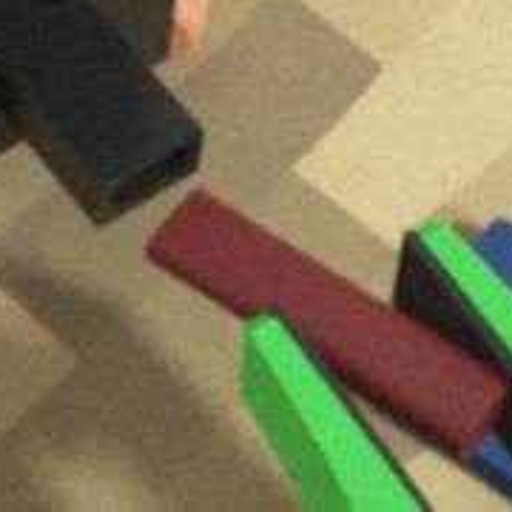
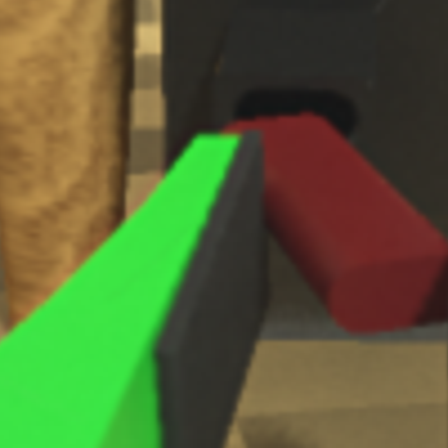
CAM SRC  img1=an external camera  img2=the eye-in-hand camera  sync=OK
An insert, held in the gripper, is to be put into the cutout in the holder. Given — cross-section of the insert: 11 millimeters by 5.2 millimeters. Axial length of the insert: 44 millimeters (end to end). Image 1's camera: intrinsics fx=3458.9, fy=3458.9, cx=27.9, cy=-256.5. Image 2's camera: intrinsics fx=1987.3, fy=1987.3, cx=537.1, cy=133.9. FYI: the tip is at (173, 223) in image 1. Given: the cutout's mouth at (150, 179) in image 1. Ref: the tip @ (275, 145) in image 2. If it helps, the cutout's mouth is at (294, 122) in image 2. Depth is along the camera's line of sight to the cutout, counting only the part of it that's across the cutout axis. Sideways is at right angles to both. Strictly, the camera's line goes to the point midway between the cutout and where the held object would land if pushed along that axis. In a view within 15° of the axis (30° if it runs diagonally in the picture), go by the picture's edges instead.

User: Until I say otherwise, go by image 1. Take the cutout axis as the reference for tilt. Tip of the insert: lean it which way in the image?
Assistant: Right

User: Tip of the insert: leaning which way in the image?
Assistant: Left

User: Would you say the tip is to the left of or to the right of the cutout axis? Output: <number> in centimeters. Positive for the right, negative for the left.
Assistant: -0.13

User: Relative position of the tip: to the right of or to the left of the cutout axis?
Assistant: left
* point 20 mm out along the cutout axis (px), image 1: (256, 302)
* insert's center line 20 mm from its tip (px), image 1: (314, 312)
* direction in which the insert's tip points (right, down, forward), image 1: [-0.78, -0.44, 0.45]
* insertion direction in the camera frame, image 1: [-0.58, -0.64, 0.51]
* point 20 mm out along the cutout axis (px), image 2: (282, 200)
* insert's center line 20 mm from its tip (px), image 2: (326, 204)
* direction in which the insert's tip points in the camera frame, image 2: [-0.33, -0.24, 0.91]
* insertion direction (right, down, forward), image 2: [-0.07, -0.34, 0.94]
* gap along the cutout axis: 0.63 cm
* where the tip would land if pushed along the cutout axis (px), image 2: (279, 122)
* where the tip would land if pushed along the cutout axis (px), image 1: (141, 185)

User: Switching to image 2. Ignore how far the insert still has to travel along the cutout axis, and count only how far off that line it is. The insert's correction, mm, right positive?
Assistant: 1.4 mm
